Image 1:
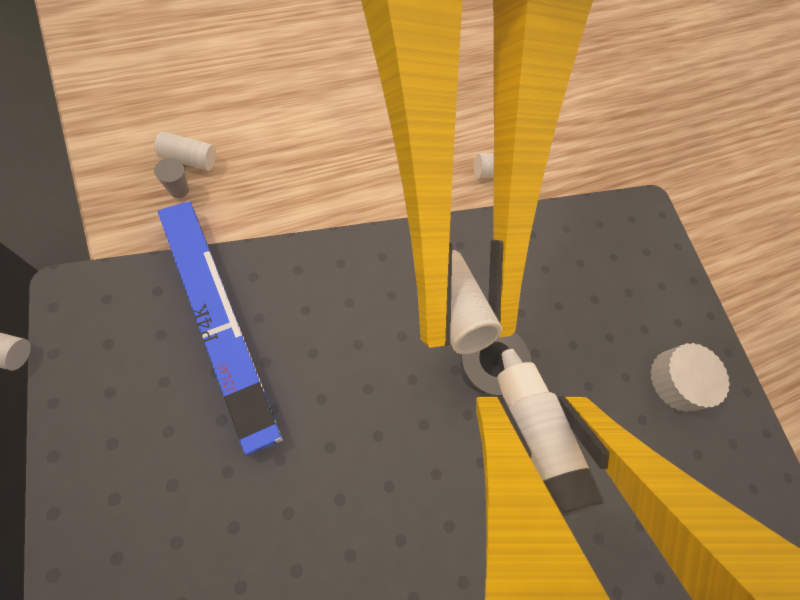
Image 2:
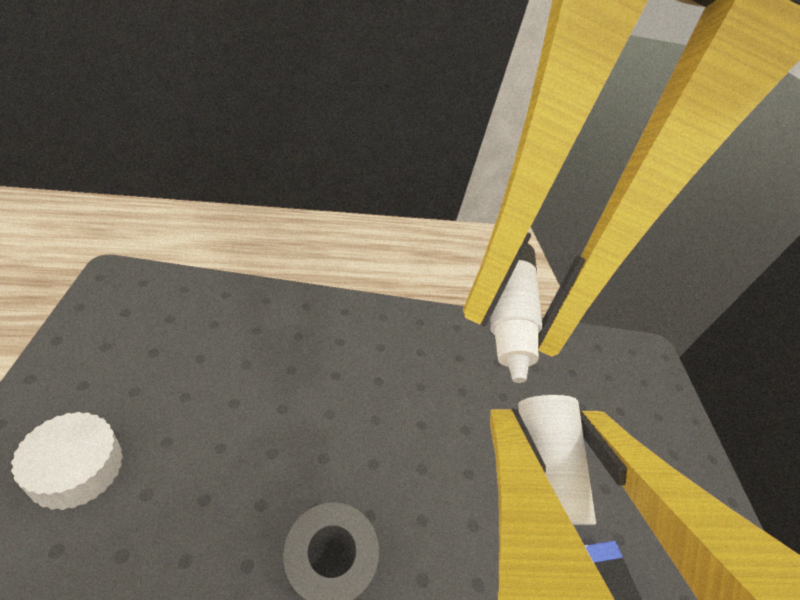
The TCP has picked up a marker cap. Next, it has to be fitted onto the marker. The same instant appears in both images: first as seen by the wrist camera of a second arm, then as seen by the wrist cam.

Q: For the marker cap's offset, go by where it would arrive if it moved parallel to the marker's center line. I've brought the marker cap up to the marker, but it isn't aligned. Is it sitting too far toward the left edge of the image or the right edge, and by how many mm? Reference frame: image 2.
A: The right edge, 8.1 mm

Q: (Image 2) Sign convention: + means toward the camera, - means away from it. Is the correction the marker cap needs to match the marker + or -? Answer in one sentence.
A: The correction is +.

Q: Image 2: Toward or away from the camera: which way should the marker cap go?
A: Toward the camera

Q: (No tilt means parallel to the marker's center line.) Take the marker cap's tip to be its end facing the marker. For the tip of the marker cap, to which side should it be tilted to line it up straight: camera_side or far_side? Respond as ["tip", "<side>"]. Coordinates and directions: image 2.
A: ["tip", "far_side"]

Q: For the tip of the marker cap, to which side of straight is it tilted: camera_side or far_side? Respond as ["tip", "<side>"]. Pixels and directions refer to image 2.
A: ["tip", "camera_side"]

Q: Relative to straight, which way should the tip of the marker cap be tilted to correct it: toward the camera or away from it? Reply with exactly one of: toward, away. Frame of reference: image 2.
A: away
